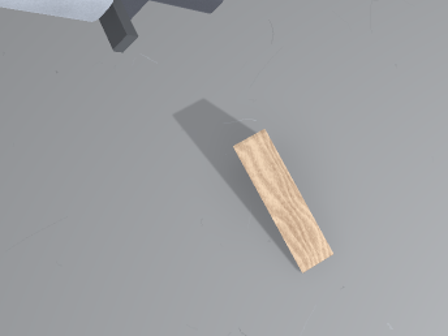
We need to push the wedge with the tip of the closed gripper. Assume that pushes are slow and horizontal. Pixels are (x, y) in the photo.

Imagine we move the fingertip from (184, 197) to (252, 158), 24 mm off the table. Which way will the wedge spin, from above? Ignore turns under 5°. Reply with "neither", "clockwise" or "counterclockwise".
clockwise
